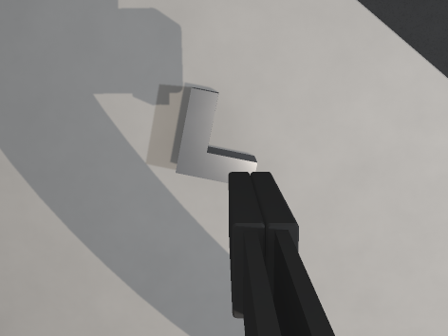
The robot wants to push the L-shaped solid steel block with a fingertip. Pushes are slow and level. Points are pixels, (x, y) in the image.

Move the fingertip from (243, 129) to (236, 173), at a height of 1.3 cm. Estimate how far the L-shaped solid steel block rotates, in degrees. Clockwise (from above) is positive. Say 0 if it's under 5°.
32
